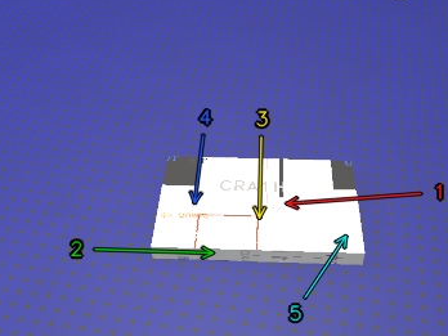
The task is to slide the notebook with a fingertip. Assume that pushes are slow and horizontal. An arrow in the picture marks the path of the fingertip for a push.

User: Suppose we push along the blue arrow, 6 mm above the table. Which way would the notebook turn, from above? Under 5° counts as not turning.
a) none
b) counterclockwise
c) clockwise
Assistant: b
